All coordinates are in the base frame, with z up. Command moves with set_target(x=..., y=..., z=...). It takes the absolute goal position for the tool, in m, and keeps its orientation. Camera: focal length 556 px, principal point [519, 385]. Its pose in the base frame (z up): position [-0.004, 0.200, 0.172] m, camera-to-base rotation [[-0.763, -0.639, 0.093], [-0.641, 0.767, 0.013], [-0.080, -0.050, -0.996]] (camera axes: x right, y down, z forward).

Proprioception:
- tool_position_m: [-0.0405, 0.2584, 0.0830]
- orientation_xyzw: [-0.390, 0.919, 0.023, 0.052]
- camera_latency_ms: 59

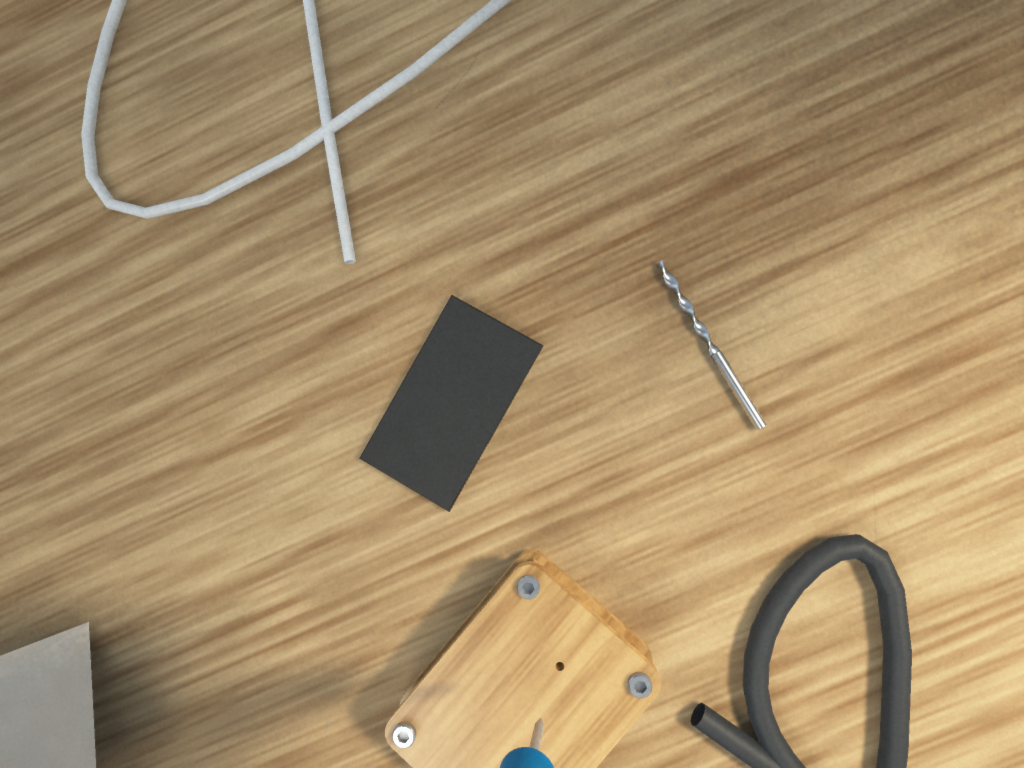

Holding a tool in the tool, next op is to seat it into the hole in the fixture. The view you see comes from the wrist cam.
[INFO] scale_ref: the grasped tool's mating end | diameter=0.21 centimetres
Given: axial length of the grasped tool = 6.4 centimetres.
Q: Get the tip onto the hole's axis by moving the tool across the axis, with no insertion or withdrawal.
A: set_target(x=-0.0435, y=0.2557, z=0.0830)

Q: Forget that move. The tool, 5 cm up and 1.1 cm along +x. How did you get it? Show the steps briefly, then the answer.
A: Now at [-0.0405, 0.2584, 0.0830]
Move by [0.0110, 0.0000, 0.0500]
x: -0.0405 + 0.0110 = -0.0295
y: 0.2584 + 0.0000 = 0.2584
z: 0.0830 + 0.0500 = 0.1330
So: set_target(x=-0.0295, y=0.2584, z=0.1330)
